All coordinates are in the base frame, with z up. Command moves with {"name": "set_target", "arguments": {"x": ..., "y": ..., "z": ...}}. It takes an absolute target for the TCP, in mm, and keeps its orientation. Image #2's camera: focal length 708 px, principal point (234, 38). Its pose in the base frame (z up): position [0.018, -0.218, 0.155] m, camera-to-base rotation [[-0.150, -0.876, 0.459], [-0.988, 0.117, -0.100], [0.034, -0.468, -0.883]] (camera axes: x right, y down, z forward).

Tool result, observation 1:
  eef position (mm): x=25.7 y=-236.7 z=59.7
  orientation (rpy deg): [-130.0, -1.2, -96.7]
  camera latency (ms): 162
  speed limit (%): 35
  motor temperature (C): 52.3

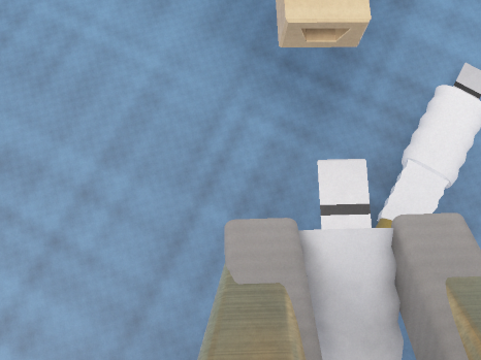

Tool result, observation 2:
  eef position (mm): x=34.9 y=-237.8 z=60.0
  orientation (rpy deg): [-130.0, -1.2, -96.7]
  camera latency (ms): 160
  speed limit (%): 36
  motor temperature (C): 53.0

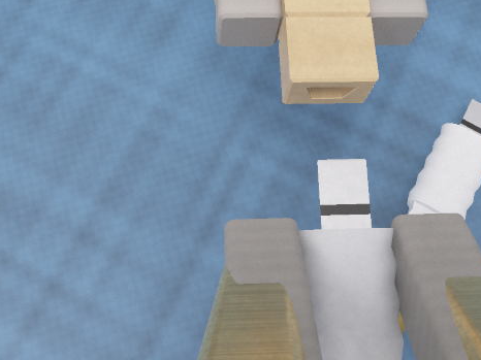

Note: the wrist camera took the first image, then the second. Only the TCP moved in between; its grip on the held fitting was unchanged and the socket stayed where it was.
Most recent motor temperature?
53.0 C
